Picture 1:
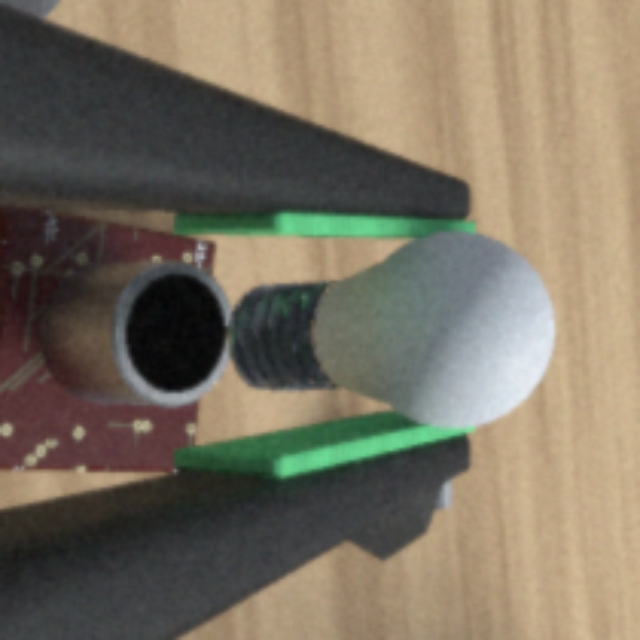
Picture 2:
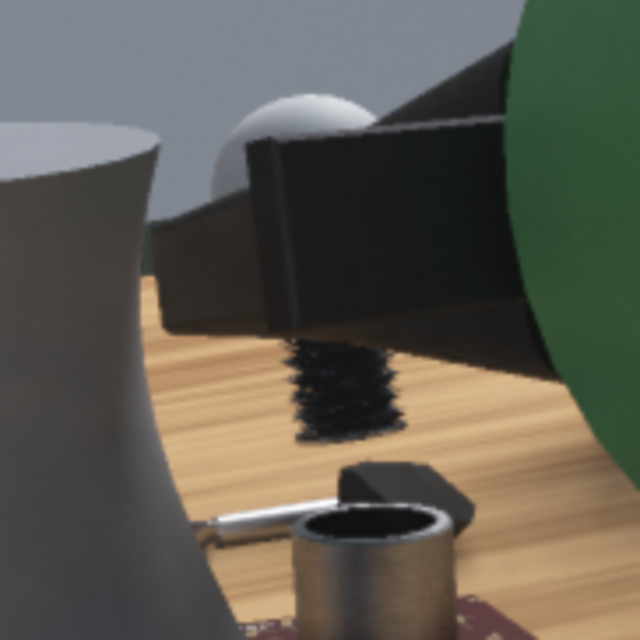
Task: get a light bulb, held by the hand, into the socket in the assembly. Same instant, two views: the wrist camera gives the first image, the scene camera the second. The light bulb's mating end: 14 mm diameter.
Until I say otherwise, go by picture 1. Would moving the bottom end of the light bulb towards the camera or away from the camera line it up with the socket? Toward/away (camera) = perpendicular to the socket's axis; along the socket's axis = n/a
towards
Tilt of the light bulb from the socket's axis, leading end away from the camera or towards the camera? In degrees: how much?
9 degrees towards
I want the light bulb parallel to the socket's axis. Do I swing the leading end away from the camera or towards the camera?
away
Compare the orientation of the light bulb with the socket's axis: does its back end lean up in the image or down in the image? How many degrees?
3 degrees up
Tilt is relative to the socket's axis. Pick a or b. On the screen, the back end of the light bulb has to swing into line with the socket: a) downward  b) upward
a
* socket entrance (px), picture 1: (177, 333)
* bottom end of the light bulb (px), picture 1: (261, 338)
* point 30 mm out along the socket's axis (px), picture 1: (345, 334)
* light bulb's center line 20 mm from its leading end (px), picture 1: (391, 332)
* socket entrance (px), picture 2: (370, 522)
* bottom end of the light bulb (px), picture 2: (351, 437)
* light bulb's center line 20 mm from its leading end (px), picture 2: (323, 270)
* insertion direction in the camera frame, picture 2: [0.08, 0.99, 0.12]
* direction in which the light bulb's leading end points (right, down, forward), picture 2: [0.16, 0.99, -0.03]
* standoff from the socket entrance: 9 mm
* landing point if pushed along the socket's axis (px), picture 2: (356, 511)
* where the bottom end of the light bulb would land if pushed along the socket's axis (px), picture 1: (214, 337)
